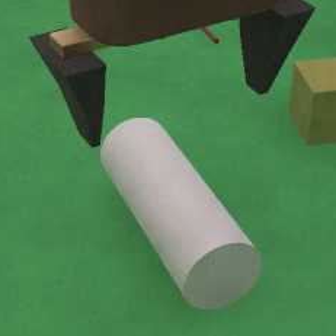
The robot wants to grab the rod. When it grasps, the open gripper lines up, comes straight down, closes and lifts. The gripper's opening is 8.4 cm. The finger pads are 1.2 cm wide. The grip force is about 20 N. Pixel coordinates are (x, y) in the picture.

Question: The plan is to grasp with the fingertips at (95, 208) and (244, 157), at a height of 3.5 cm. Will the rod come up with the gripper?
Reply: No
